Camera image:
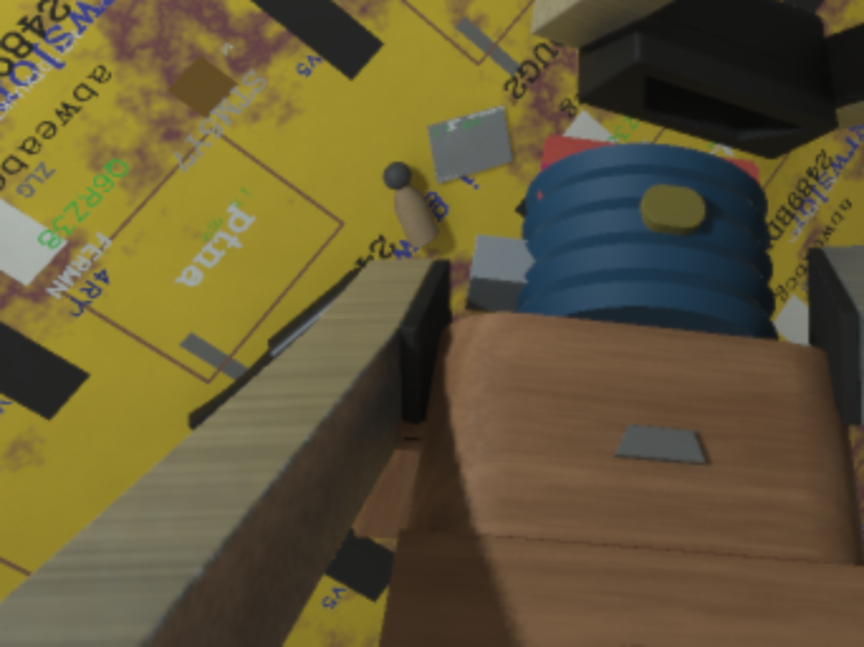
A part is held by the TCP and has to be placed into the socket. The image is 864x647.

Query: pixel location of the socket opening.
[711, 115]

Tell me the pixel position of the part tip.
[647, 162]

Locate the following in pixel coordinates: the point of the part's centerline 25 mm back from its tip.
[644, 315]

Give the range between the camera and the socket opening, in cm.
17.4 cm

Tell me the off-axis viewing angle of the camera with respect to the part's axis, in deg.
59.0

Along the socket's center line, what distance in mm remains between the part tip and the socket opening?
12.3 mm

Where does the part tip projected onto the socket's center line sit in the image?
[716, 181]

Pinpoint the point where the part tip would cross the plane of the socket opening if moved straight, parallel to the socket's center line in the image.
[646, 93]

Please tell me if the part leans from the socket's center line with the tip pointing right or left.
right

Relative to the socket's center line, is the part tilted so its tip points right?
yes

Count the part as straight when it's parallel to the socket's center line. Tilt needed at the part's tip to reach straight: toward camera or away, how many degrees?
Toward, 8.6°

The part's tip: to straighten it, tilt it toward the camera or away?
Toward, by 8.6°.

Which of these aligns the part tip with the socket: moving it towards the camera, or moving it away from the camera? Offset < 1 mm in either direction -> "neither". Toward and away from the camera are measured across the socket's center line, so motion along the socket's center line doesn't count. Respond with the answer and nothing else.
away

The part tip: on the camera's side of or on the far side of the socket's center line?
camera's side

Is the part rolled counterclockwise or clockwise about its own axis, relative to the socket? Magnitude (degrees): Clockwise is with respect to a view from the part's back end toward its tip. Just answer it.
24.5 degrees counterclockwise

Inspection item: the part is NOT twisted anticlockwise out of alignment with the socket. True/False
False
